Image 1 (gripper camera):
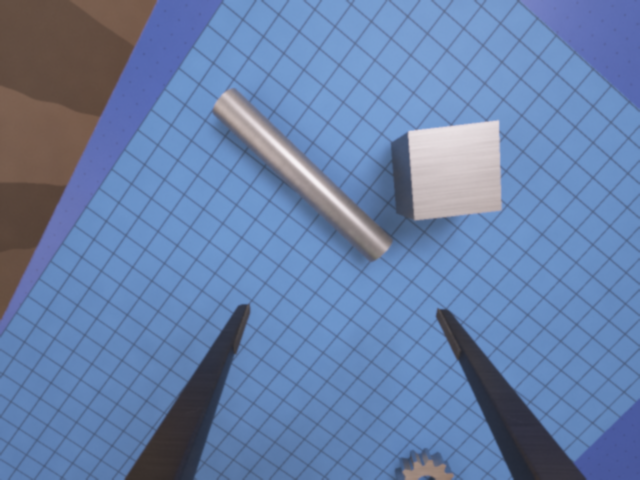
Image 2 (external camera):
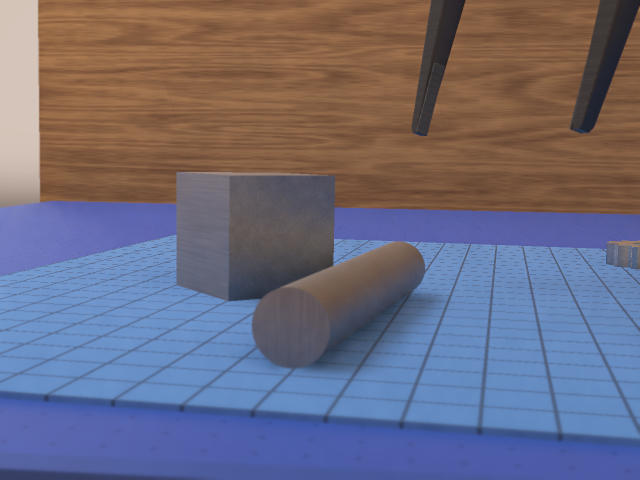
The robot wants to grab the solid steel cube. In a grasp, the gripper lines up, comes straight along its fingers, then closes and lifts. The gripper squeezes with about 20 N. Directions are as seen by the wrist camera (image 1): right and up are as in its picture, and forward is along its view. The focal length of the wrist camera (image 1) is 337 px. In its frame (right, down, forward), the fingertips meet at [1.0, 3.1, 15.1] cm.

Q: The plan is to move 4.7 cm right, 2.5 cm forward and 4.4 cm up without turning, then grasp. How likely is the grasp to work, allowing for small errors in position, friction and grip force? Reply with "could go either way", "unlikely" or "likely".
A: could go either way

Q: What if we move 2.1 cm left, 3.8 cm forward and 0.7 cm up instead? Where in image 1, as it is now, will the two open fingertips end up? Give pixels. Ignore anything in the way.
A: [225, 281] and [374, 285]

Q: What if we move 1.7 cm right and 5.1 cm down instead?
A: [288, 421] and [474, 426]

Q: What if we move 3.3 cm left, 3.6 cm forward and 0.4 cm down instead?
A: [204, 301] and [354, 304]

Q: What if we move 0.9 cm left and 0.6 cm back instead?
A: [227, 310] and [420, 315]
